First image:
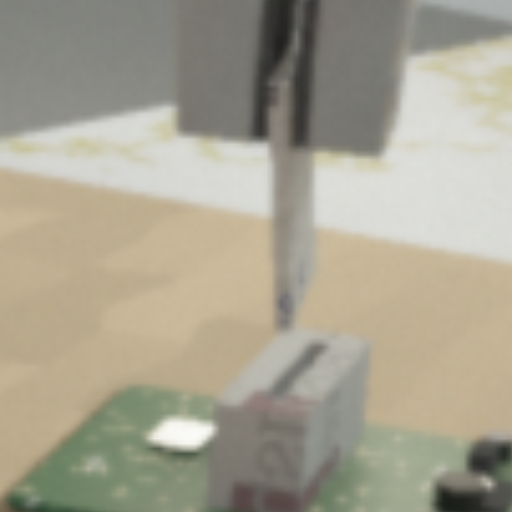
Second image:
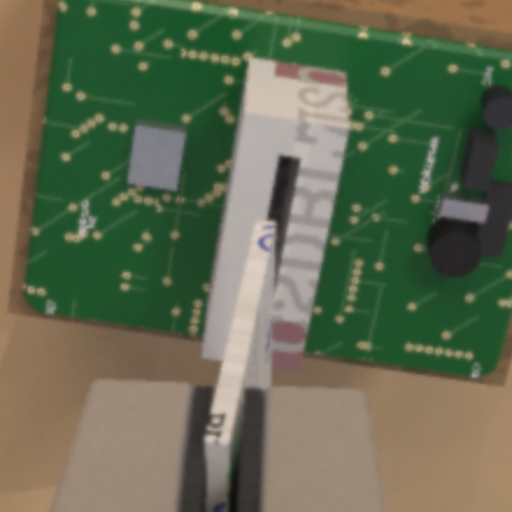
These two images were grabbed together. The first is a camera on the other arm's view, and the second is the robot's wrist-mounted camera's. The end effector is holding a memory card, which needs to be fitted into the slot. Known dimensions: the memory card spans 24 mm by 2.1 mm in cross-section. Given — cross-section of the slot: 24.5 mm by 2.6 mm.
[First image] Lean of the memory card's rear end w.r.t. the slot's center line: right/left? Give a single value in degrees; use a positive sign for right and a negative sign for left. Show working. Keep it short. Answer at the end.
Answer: Leading end at (296, 301)
30 mm back along its center line: (291, 74)
If it were straight, that would be at (316, 74)
The difference has a component of 25.3 px left
At about 7.99 px/mm, that's 25.3 / 7.99 = 3.2 mm
Its rear end leans asin(3.2 / 30) = 6° that way, so its leading end points right
So: -6

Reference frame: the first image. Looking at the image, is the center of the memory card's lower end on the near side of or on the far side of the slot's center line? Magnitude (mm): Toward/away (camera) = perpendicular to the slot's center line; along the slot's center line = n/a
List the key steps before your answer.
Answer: The first image: leading end at (296, 301), slot at (297, 369)
The second image: leading end at (263, 311), slot at (272, 246)
Let g be the gap along the axis, d the offset away from the first image's camera, and s the offset to the right in the first image
s ≈ -0.9 mm
In the first image it looks 8.6 mm out along the axis: 0.95 g + 0.33 d = 8.6
In the second image it looks 6.9 mm out along the axis: 0.56 g - 0.82 d - 0.1 s = 6.9
Solving: g = 9.6 mm, d = -1.7 mm
So: near side, 1.7 mm

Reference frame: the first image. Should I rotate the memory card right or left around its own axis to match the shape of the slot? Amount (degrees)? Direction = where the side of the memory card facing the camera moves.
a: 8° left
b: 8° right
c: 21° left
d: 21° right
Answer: a

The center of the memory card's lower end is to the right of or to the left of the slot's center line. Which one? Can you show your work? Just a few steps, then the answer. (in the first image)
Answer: Leading end at (296, 301), slot at (297, 369)
Gap along the axis ≈ 9.7 mm
Pushed straight in, it lands at (289, 373)
Its miss has a component of 7.0 px left
Scale that way ≈ 7.72 px/mm
Offset = 7.0 / 7.72 = 0.9 mm
So: left
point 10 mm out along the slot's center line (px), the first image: (303, 296)
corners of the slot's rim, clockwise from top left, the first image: (312, 341), (330, 344), (280, 400), (261, 396)
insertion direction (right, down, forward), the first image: [-0.10, 0.97, 0.23]
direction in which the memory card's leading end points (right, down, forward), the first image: [0.00, 0.97, 0.26]
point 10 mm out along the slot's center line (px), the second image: (270, 299)
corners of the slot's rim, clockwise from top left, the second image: (278, 154), (301, 157), (267, 334), (245, 331)
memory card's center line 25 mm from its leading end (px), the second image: (228, 485)
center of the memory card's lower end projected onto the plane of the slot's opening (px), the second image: (266, 259)

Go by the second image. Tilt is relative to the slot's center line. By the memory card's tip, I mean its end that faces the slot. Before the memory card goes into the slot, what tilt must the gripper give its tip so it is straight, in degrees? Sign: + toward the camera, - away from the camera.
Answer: -2°

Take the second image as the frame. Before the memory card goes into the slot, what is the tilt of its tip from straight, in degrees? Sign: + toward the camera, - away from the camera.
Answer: +2°

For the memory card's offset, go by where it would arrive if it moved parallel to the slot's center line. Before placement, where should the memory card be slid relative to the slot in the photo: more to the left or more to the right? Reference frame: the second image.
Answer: It should be slid more to the right.

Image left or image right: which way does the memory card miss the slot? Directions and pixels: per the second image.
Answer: Image left

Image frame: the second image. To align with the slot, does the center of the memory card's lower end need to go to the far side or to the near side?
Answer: near side
